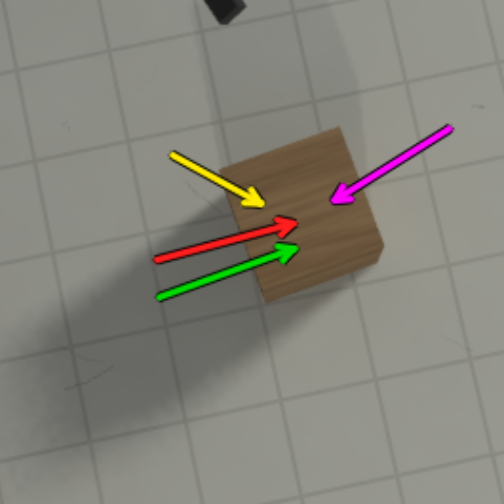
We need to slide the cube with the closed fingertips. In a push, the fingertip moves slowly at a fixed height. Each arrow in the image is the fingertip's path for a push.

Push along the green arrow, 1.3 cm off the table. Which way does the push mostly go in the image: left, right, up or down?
right

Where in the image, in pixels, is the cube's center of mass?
(301, 218)

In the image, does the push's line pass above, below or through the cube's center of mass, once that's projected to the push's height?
Below it

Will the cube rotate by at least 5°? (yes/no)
yes
